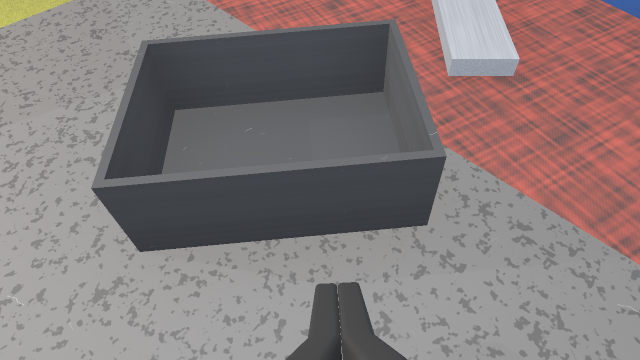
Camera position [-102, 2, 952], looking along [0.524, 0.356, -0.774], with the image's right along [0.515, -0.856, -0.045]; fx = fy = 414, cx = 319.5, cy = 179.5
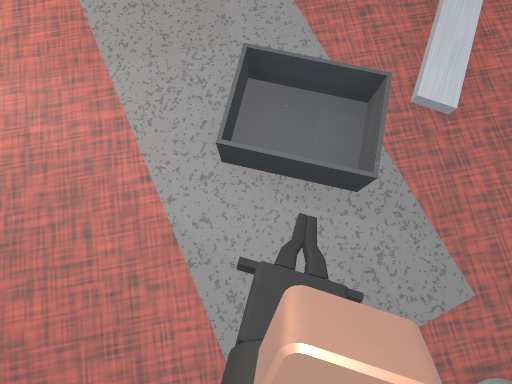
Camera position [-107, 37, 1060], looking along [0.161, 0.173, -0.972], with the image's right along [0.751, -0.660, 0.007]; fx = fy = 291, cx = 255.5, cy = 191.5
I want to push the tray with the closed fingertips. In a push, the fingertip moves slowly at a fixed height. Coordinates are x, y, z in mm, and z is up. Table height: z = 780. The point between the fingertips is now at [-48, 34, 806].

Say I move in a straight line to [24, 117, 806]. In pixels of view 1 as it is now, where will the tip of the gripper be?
[268, 110]

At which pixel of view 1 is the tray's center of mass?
[277, 136]

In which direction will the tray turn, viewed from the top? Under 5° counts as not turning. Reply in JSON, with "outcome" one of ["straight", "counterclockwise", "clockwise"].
{"outcome": "straight"}

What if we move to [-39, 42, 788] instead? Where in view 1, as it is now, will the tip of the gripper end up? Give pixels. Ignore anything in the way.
[332, 288]
